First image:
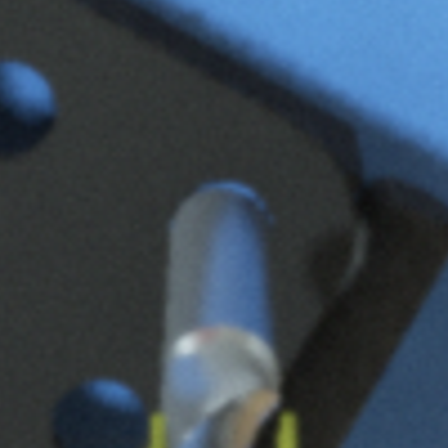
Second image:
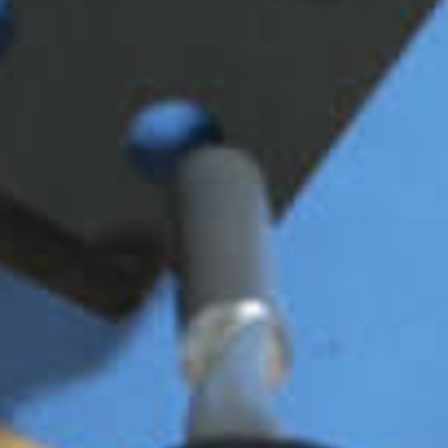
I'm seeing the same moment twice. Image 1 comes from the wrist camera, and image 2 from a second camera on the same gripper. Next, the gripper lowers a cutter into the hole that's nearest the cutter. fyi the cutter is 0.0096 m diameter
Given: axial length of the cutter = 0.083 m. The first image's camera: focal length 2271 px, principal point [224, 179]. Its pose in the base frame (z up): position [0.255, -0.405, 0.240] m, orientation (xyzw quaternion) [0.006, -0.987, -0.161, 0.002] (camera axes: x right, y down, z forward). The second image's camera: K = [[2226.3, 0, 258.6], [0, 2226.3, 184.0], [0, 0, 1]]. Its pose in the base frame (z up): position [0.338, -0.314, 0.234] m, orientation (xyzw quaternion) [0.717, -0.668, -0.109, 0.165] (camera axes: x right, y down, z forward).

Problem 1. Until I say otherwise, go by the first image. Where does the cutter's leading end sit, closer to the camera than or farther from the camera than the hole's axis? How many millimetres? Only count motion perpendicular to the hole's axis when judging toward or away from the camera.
3.6 mm closer
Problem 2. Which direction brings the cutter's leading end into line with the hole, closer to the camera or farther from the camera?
Farther
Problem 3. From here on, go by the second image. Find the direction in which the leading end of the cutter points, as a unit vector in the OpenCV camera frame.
[-0.06, -0.38, 0.92]
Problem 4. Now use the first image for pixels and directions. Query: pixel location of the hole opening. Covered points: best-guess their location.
[221, 231]
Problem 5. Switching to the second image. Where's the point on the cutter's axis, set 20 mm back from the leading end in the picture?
[225, 273]
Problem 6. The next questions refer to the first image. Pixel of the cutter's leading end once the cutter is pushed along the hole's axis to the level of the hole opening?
[220, 198]
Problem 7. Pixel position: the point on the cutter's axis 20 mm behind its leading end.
[220, 306]
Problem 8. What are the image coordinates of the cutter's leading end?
[220, 230]
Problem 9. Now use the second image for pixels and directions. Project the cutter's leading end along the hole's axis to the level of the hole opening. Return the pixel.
[210, 151]
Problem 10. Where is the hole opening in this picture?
[175, 151]
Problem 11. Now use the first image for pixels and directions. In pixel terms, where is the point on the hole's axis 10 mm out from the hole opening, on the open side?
[221, 266]
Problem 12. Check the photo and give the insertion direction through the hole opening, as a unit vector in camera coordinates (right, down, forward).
[0.00, -0.32, 0.95]
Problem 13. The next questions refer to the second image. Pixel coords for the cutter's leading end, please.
[215, 188]
